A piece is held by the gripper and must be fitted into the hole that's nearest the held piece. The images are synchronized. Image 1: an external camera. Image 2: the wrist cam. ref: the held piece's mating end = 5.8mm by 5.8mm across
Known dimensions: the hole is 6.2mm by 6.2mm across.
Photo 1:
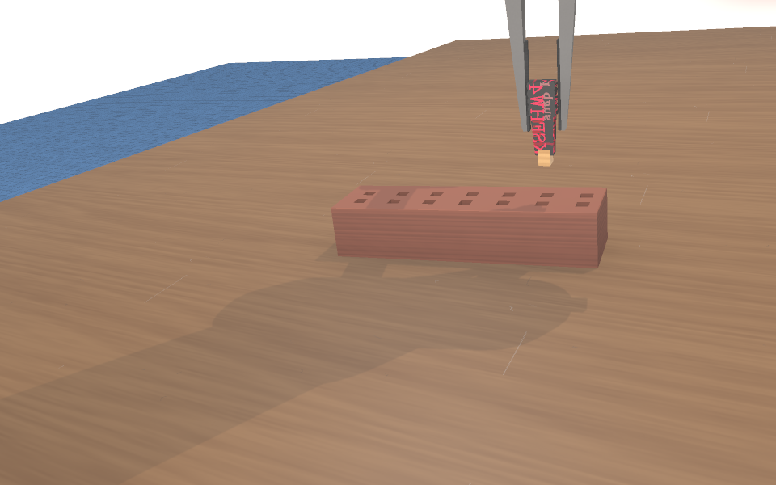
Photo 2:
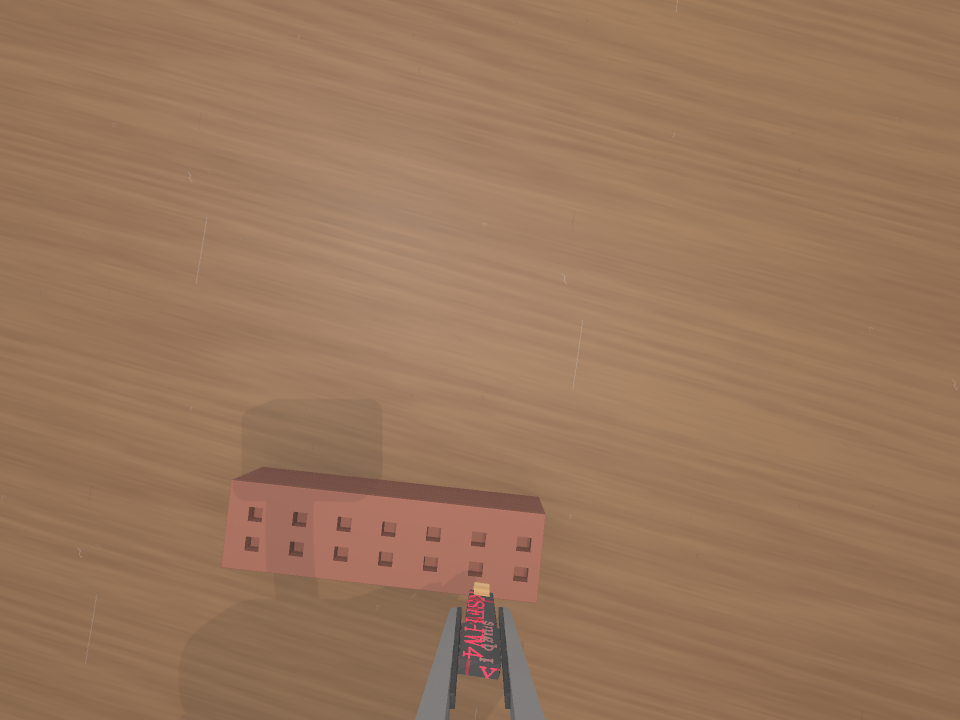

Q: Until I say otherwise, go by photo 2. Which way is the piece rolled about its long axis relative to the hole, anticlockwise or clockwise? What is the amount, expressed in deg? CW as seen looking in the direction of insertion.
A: clockwise, 3 deg

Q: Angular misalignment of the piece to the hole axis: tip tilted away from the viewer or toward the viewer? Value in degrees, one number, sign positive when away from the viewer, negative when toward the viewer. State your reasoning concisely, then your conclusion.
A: If it were straight, the piece would be seen about 25° from end-on
It's seen about 31° from end-on
Its back end leans 31 - 25 = 6° away from the viewer, so its tip points toward the viewer
=> -6

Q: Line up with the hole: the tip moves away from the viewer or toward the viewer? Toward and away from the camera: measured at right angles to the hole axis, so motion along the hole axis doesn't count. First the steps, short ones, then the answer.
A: Photo 2: tip at (480, 589), hole at (475, 569)
Photo 1: tip at (545, 163), hole at (542, 203)
Let g be the gap along the axis, d the offset away from photo 2's camera, and s the offset to the right in photo 2
s ≈ 2.6 mm
In photo 2 it looks 7.1 mm out along the axis: 0.4 g + 0.92 d - 0.01 s = 7.1
In photo 1 it looks 19.3 mm out along the axis: 0.94 g - 0.32 d - 0.05 s = 19.3
Solving: g = 20.3 mm, d = -1.1 mm
=> away
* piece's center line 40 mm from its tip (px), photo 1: (541, 83)
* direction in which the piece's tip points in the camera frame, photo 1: [0.14, 0.88, 0.45]
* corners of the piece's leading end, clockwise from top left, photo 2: (474, 581), (489, 583), (487, 597), (472, 595)
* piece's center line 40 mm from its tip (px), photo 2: (478, 665)
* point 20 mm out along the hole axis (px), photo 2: (474, 591)
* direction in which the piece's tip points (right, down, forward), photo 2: [0.02, -0.08, 1.00]
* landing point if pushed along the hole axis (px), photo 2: (481, 567)
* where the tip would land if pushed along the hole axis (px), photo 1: (547, 202)

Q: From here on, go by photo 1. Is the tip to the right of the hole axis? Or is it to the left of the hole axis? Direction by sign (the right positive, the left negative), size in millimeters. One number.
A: 2.7

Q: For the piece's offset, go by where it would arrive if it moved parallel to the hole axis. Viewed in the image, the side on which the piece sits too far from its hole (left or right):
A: Right
